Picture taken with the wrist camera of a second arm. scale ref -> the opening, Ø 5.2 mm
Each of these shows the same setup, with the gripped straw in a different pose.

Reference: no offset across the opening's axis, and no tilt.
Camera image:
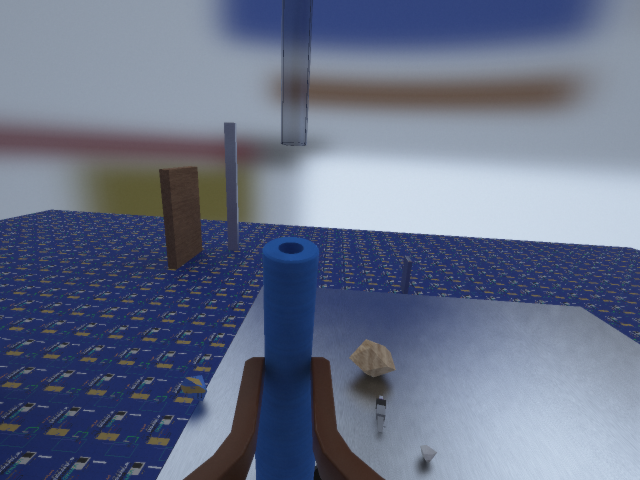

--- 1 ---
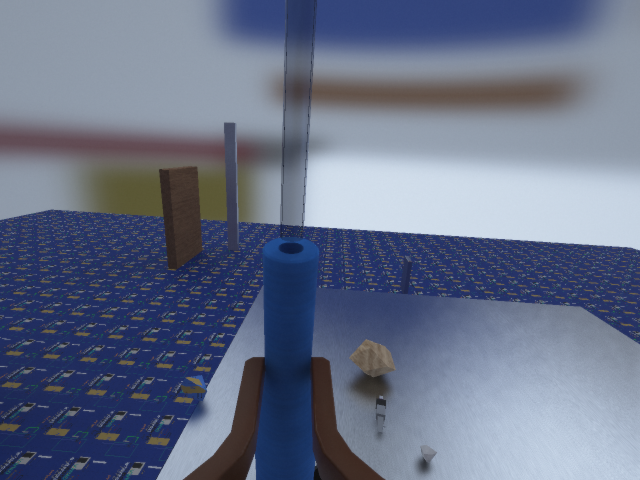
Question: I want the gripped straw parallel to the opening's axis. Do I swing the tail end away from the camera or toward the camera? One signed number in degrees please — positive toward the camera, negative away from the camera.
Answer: +1.3
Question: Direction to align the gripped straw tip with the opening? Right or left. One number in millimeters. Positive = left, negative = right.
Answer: 0.0
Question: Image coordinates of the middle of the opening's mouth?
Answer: (291, 247)

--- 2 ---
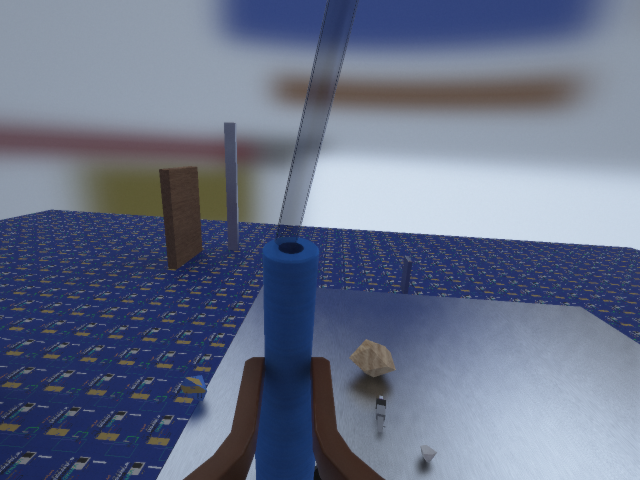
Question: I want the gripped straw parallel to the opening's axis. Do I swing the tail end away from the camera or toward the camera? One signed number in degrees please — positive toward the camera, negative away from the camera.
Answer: -2.1
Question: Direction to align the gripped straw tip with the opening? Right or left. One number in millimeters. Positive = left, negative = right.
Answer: -1.2
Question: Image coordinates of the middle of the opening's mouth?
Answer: (291, 247)

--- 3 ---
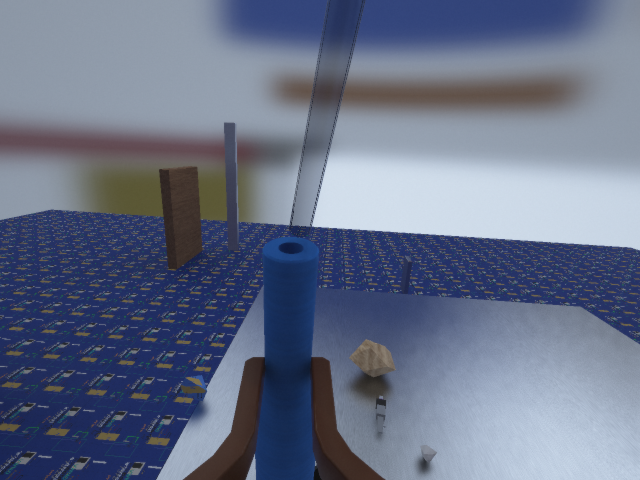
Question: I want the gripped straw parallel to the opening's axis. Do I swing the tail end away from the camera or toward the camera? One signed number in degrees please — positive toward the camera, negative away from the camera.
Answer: -18.9
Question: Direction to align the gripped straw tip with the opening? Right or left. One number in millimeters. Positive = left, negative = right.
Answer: +1.7
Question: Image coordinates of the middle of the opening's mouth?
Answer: (291, 247)

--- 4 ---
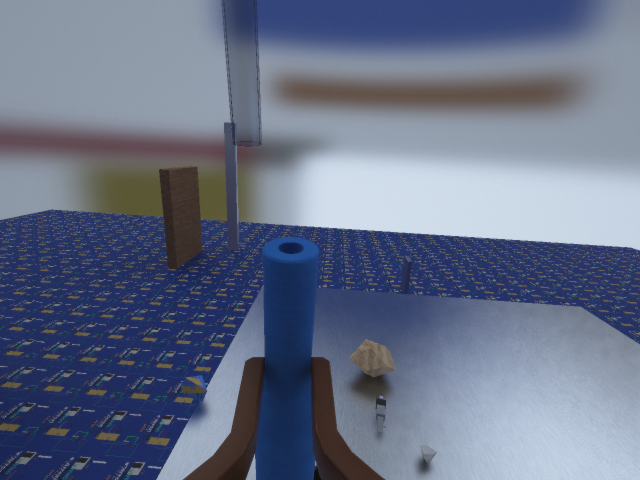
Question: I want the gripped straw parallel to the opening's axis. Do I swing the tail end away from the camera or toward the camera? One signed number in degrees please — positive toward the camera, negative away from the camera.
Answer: -0.9
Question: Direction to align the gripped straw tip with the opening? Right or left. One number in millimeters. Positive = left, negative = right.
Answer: -7.6
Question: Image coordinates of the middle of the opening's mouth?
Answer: (291, 247)

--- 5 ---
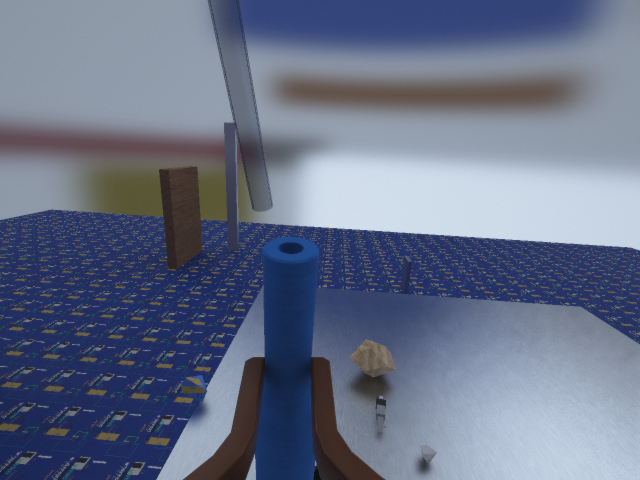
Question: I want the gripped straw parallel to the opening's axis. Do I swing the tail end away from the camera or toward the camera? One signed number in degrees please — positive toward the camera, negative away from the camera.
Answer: -8.3
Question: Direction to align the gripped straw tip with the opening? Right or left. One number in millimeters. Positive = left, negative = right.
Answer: -5.9
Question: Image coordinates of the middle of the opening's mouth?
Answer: (291, 247)

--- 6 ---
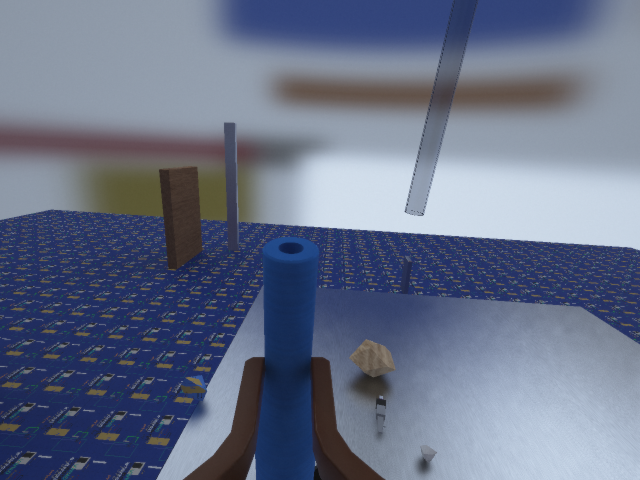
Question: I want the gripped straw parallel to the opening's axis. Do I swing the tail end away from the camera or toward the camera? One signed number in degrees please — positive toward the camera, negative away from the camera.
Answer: +4.9
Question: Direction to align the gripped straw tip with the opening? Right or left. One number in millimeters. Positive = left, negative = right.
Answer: +25.9
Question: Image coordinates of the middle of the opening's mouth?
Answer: (291, 247)

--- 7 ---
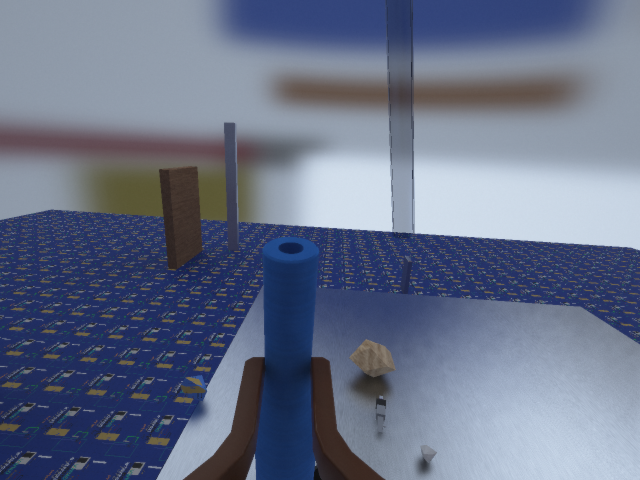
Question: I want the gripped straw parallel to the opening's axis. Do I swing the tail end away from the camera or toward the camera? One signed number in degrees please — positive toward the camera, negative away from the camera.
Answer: +4.9
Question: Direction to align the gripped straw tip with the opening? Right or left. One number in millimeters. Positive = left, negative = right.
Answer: +23.0
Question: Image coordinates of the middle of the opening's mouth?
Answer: (291, 247)
